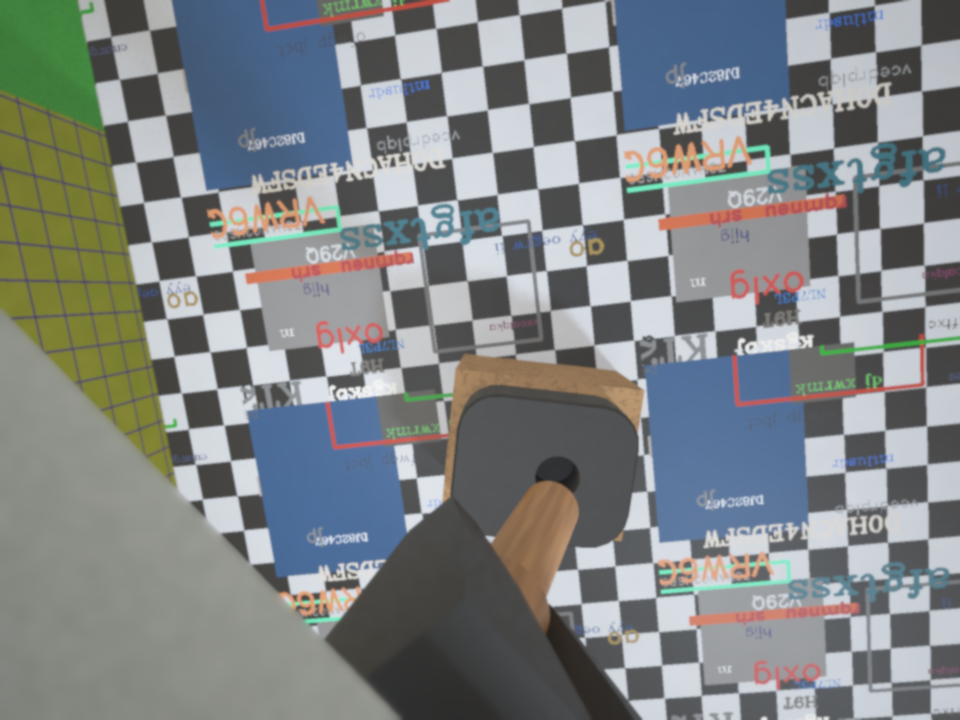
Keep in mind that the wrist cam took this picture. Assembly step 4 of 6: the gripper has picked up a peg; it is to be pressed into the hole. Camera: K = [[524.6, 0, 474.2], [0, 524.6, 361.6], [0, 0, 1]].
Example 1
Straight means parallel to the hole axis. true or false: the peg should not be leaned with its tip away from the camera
true

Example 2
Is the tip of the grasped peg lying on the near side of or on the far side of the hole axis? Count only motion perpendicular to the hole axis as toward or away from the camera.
near side

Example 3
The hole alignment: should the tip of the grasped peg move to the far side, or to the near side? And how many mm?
7.1 mm to the far side

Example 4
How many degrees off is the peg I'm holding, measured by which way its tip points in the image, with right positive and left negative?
16°

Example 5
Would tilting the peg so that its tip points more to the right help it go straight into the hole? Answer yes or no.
no
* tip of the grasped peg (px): [550, 508]
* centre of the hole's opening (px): [557, 477]
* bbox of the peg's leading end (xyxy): [523, 481, 578, 535]
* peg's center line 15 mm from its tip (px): [535, 536]
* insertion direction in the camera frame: [0.05, -0.13, 0.99]
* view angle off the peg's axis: 26°
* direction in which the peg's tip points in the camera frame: [0.34, -0.13, 0.93]
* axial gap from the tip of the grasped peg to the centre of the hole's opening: 36.3 mm
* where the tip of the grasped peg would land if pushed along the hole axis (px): [539, 458]
